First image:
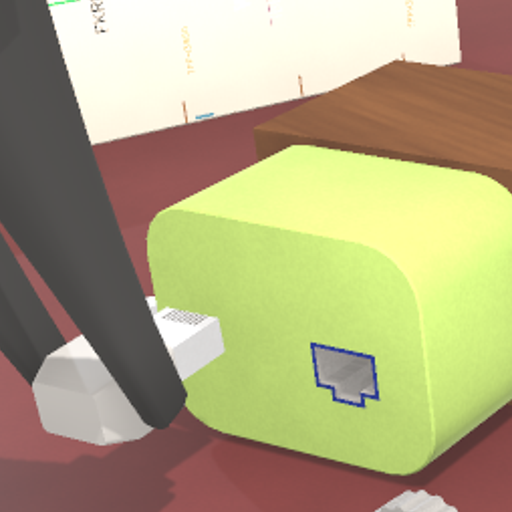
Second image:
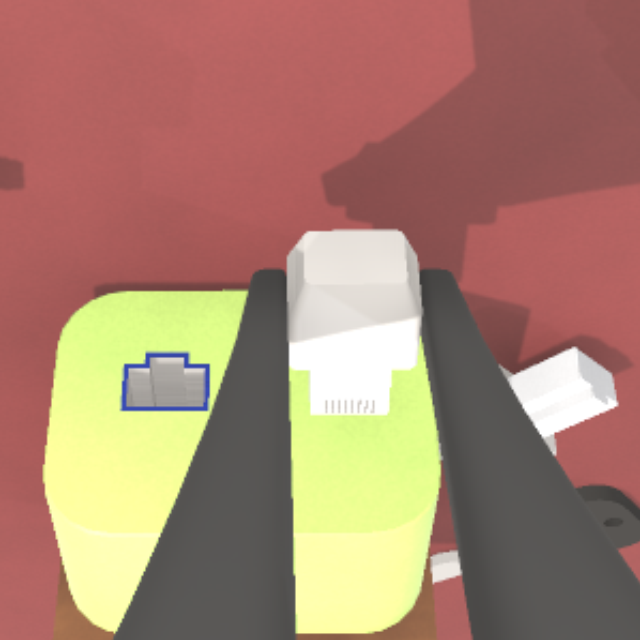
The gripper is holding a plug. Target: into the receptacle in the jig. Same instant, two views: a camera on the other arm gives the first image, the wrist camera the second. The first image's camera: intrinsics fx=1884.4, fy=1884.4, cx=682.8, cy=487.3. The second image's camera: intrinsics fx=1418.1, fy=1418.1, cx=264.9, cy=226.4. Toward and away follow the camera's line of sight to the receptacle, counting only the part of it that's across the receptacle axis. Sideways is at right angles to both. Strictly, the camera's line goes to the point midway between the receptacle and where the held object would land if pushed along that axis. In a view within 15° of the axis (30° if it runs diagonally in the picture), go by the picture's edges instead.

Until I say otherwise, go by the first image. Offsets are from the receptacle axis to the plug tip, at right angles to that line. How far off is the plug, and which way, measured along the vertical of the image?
20 mm toward the top

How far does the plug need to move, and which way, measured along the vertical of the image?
20 mm toward the bottom

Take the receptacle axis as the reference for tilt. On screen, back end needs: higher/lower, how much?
Higher, 2.4°

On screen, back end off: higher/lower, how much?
Lower, 2.4°

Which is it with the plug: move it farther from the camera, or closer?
Move it closer to the camera, 20 mm.
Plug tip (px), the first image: (196, 328)
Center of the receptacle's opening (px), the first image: (344, 371)
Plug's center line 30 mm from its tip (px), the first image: (79, 406)
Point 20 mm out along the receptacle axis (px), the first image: (272, 420)
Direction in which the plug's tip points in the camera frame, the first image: [0.45, -0.49, 0.74]
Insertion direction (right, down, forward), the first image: [0.46, -0.45, 0.76]
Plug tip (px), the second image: (348, 396)
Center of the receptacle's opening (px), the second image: (165, 387)
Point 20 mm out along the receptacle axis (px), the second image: (157, 312)
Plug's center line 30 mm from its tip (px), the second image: (354, 268)
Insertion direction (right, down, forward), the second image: [0.00, 0.63, 0.77]
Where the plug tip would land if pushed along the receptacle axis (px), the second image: (346, 413)
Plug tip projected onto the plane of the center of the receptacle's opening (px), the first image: (214, 318)

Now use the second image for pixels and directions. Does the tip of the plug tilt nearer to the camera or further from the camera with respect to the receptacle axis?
Nearer

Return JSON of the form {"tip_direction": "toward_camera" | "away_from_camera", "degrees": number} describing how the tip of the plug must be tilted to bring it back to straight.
{"tip_direction": "away_from_camera", "degrees": 2.5}
